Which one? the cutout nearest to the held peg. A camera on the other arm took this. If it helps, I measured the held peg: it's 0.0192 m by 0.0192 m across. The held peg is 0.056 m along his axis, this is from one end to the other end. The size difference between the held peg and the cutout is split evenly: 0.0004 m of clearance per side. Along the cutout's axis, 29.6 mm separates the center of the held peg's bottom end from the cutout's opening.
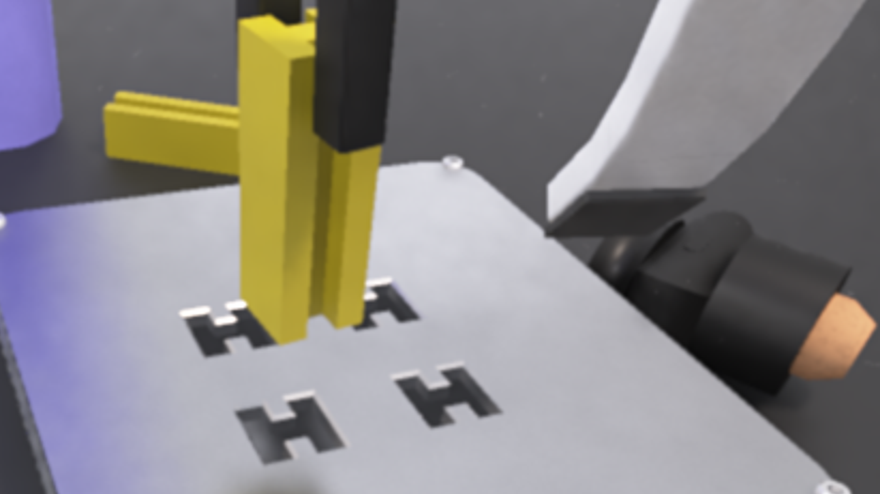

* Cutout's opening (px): [290, 425]
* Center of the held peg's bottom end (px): [299, 310]
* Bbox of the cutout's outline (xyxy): [238, 393, 343, 460]
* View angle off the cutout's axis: 50 deg
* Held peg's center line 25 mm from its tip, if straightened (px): [310, 199]
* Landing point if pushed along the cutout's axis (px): [289, 417]
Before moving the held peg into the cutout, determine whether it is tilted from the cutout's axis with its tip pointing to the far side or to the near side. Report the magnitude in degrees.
1 deg to the far side
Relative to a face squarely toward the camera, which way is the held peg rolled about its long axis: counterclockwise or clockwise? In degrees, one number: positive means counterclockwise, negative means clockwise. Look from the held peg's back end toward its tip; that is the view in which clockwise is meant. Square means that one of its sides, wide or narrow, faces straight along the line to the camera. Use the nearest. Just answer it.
30
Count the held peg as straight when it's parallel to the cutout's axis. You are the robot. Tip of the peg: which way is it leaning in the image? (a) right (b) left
a
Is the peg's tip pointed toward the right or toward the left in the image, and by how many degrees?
Toward the right, 2°
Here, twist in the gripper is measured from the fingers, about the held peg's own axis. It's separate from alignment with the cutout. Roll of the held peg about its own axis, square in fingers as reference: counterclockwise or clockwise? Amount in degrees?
0 deg
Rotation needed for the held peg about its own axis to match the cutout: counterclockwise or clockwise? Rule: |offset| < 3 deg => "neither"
Clockwise
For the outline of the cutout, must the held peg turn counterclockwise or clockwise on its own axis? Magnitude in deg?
6 deg clockwise
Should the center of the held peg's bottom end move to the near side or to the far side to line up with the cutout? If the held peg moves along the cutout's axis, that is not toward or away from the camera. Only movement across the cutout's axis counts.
Near side
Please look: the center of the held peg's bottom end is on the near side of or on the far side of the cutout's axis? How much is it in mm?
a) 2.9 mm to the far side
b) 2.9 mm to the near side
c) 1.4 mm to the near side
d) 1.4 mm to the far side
a
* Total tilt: 2 deg
